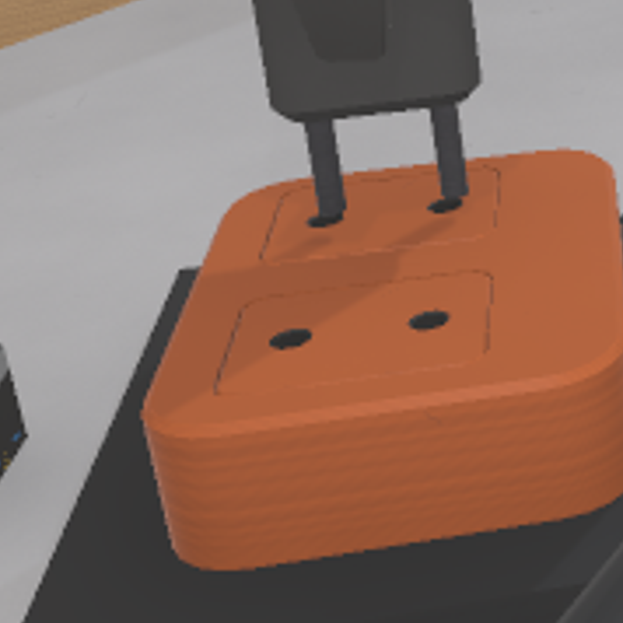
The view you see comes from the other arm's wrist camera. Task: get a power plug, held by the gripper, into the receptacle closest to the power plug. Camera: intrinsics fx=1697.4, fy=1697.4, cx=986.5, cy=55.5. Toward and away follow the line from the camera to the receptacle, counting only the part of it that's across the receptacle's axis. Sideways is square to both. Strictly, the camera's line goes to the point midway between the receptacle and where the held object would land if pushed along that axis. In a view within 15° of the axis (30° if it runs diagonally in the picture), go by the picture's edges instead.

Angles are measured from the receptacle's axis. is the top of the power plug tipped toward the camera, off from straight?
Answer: no
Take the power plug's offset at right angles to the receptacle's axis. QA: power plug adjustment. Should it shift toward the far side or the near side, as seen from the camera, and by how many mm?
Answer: Far side, 5 mm
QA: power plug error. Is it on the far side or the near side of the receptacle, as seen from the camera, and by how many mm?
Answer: Near side, 5 mm
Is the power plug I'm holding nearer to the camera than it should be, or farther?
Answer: It's nearer than it should be.
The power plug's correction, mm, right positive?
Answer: -2 mm
